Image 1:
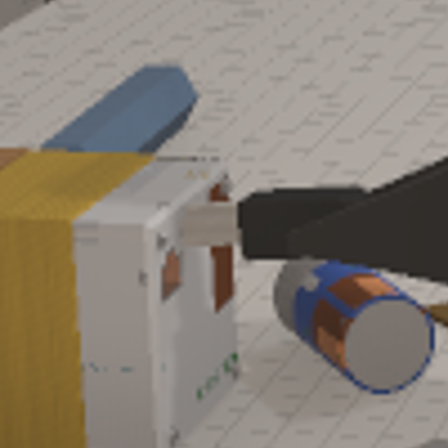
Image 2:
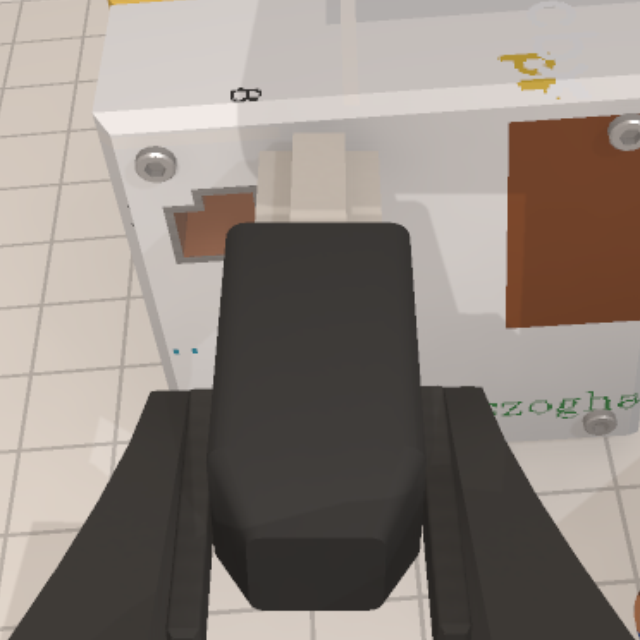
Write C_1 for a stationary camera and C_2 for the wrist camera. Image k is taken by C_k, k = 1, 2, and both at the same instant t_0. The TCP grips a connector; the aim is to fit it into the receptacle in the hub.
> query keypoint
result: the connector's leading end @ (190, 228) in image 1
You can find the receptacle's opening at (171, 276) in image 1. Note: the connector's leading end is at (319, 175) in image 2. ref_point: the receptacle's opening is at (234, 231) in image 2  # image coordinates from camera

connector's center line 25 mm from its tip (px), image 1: (289, 223)
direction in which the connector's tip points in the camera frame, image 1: [-0.96, 0.08, 0.28]
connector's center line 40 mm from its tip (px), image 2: (316, 502)
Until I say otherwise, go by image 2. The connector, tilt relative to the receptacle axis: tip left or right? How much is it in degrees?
right, 1°
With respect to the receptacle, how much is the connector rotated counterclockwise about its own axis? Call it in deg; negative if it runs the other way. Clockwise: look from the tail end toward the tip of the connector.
-5
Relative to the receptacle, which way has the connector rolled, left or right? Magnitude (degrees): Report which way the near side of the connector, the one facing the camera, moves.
right, 5°
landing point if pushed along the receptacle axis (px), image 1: (183, 228)
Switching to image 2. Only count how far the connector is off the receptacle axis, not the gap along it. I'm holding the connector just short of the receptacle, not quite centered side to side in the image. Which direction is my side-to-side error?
Rightward.
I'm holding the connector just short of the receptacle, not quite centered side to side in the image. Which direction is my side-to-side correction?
Leftward.
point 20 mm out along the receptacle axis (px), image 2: (226, 383)
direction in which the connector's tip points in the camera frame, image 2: [-0.01, -0.64, 0.77]
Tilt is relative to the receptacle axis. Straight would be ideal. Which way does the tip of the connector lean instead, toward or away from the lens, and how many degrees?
Away from the lens, 5°
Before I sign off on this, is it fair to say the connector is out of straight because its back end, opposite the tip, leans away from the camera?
No
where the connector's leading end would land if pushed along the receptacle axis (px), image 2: (319, 163)
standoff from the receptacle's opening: 1.9 mm
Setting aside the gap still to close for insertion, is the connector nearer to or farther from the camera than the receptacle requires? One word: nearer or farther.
nearer
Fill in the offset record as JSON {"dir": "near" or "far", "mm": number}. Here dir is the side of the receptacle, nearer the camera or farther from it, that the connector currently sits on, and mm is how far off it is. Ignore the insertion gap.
{"dir": "near", "mm": 10.2}
